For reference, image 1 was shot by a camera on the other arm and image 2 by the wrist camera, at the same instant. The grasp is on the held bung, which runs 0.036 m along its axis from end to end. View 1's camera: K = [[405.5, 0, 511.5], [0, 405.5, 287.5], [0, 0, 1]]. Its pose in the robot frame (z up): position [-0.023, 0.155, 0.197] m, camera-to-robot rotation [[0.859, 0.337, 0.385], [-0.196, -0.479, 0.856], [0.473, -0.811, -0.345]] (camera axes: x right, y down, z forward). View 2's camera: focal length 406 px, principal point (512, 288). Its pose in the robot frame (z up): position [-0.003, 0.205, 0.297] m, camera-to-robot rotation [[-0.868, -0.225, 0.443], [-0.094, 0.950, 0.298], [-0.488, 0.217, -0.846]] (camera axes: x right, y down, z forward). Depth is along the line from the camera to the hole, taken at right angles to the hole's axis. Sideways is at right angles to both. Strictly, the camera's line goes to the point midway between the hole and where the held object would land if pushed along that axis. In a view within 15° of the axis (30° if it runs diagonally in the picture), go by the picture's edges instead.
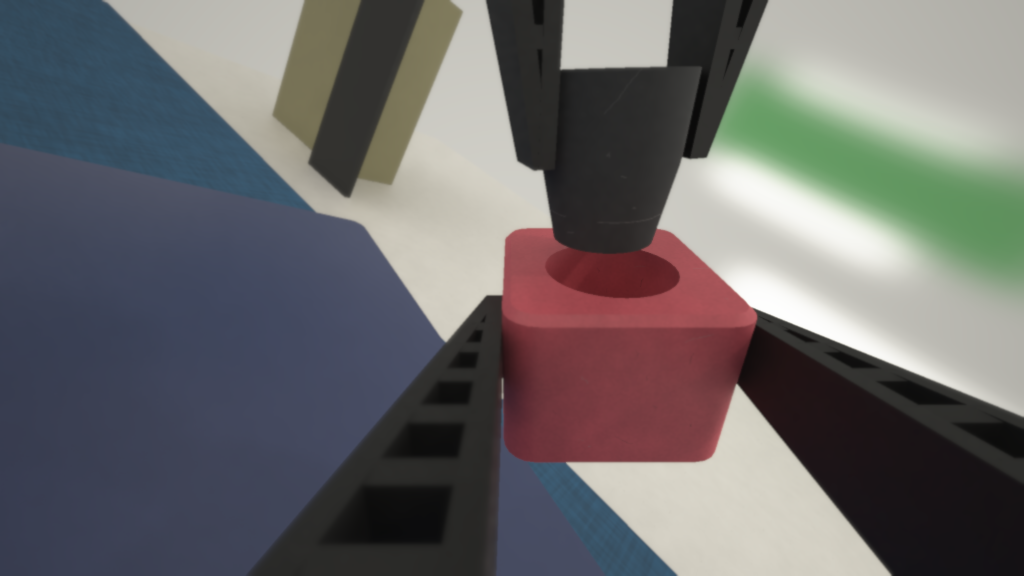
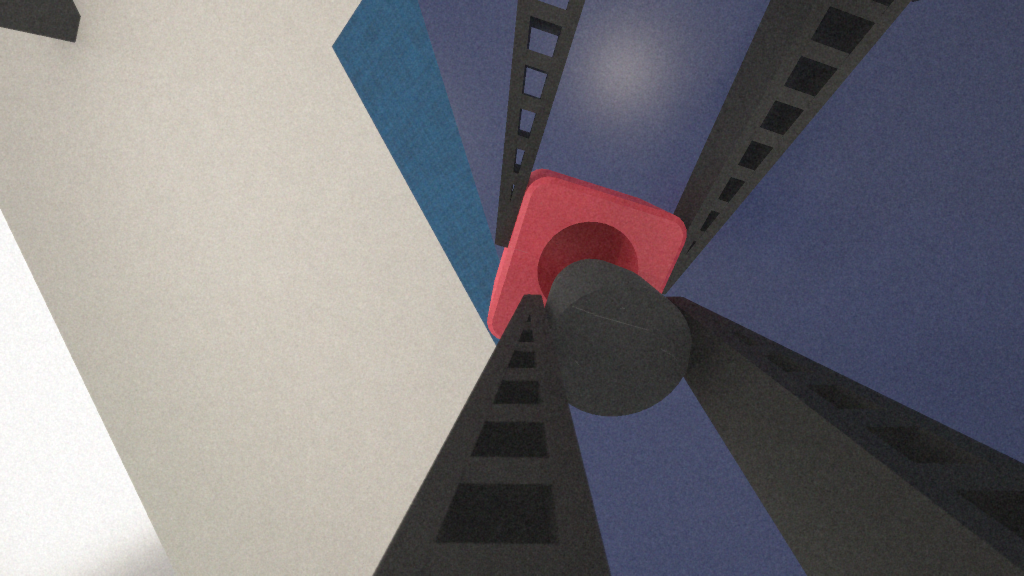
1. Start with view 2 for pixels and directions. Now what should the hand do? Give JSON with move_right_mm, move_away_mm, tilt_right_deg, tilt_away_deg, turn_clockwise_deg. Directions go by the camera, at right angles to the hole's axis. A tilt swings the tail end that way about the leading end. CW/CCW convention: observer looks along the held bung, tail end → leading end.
{"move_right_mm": 2.9, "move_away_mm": -5.2, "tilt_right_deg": -1, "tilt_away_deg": 0, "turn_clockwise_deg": 0}
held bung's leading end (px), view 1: (601, 235)
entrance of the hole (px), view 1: (610, 267)
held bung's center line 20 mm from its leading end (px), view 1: (609, 150)
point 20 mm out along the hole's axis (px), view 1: (620, 183)
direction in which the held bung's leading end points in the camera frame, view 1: [0.02, 0.89, 0.45]
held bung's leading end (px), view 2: (588, 296)
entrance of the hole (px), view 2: (587, 271)
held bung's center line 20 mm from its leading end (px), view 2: (602, 324)
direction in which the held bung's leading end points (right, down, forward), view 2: [0.00, -0.34, 0.94]
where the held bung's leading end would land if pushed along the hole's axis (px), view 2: (585, 289)
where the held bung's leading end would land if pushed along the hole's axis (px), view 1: (599, 258)

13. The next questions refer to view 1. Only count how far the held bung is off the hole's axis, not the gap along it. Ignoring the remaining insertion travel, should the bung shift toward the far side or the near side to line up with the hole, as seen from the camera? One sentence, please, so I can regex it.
It should shift toward the near side.

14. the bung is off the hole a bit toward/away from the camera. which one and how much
away, 5.2 mm
